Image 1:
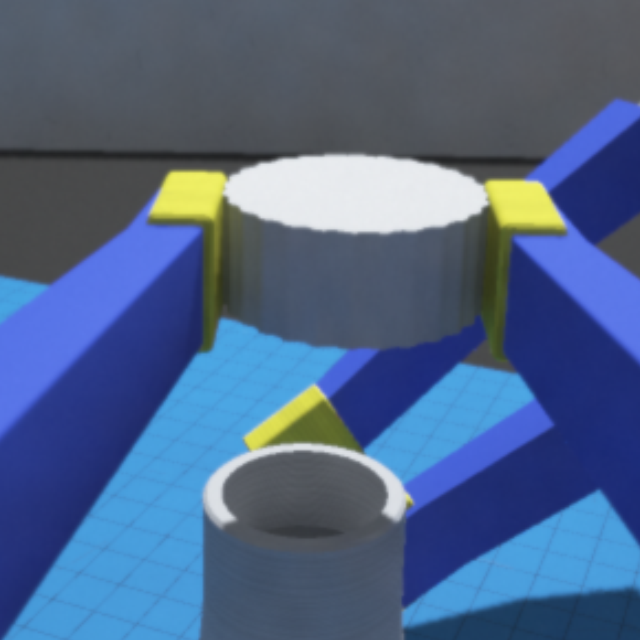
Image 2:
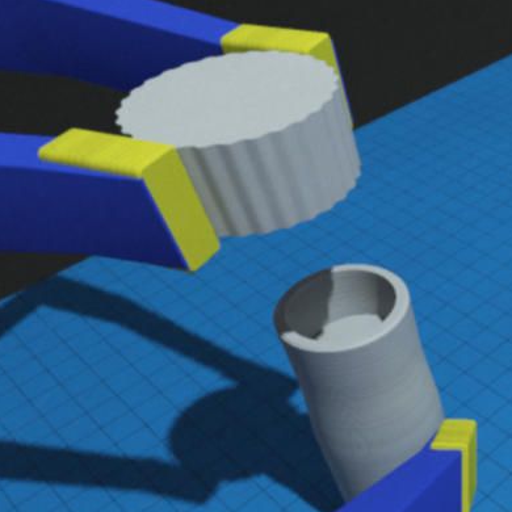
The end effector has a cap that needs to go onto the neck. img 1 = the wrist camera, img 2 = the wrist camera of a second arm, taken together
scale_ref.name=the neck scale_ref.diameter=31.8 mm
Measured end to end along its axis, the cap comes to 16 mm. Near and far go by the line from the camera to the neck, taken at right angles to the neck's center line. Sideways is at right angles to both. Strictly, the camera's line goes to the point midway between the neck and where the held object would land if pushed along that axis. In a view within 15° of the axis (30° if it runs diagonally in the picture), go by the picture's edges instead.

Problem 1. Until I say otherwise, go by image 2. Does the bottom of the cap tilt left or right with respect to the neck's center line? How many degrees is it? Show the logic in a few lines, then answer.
Bottom at (262, 180)
10 mm back along its center line: (243, 129)
If it were straight, that would be at (243, 129)
The difference has a component of 0.0 px left
At about 5.74 px/mm, that's 0.0 / 5.74 = 0.0 mm
Its tail end leans asin(0.0 / 10) = 0° that way
So: 0°
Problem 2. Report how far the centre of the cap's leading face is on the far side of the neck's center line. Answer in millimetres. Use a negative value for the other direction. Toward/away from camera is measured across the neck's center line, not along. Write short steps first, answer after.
Image 2: bottom at (262, 180), neck at (340, 303)
Image 1: bottom at (352, 296), neck at (304, 491)
Let g be the gap along the axis, d the offset away from image 2's camera, and s the offset to the right in image 2
s ≈ -6.7 mm
In image 2 it looks 26.0 mm out along the axis: 0.8 g + 0.59 d + 0.01 s = 26.0
In image 1 it looks 27.6 mm out along the axis: 0.86 g - 0.35 d + 0.37 s = 27.6
Solving: g = 34.1 mm, d = -2.1 mm
So: -2.1
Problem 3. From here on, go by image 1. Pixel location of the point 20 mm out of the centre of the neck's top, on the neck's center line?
(307, 374)
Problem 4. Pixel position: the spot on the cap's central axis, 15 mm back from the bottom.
(355, 198)
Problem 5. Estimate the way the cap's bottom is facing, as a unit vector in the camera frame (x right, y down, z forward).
[-0.03, 0.96, 0.29]
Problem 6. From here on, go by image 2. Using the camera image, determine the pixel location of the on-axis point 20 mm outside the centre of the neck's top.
(316, 229)
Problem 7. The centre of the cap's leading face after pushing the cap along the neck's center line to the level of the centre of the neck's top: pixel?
(314, 317)
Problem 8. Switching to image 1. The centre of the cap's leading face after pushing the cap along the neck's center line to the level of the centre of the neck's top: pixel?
(345, 503)
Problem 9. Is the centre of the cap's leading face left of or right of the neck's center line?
Right
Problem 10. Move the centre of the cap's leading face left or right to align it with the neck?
Left
